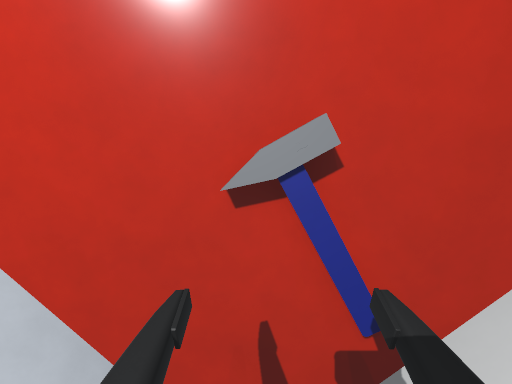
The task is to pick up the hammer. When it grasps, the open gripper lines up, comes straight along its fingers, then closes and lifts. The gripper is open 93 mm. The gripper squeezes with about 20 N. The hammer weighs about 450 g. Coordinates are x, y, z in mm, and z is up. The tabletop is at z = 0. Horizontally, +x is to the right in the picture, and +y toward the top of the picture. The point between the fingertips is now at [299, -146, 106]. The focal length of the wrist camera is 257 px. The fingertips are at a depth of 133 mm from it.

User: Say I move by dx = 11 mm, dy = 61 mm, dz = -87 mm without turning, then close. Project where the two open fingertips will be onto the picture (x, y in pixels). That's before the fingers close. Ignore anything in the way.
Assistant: [228, 166] and [344, 165]

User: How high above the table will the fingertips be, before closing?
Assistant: 19 mm

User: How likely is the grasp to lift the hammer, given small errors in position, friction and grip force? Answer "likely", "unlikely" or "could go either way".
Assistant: could go either way

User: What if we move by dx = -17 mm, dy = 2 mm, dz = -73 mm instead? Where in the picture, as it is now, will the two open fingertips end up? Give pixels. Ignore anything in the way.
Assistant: [193, 241] and [310, 241]

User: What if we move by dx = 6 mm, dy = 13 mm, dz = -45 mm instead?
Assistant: [215, 242] and [353, 241]

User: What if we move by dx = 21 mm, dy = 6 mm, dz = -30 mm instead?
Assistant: [236, 261] and [385, 261]

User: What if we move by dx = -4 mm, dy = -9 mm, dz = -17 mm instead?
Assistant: [192, 293] and [350, 293]

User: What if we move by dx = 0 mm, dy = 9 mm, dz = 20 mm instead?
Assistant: [178, 304] and [392, 304]

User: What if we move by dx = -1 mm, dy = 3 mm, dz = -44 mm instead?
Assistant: [206, 255] and [342, 254]

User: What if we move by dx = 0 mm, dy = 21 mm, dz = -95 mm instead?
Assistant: [218, 211] and [326, 210]
